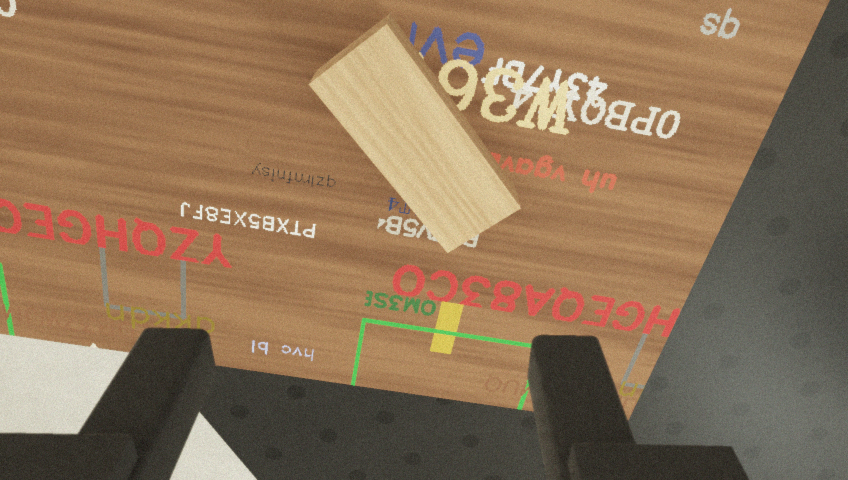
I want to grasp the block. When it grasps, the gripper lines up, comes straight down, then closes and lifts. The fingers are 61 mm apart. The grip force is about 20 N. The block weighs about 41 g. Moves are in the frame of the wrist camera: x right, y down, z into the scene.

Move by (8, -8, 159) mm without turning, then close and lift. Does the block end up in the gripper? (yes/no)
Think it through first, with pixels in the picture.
Open fingertips: (350, 269) and (486, 272)
Their height above the table: 15 mm
Way in: clear.
Between the pads: nothing. They close 7 mm to the side of it.
Answer: no

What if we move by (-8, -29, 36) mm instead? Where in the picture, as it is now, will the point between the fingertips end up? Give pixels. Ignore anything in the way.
(351, 213)

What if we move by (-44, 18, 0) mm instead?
(145, 448)
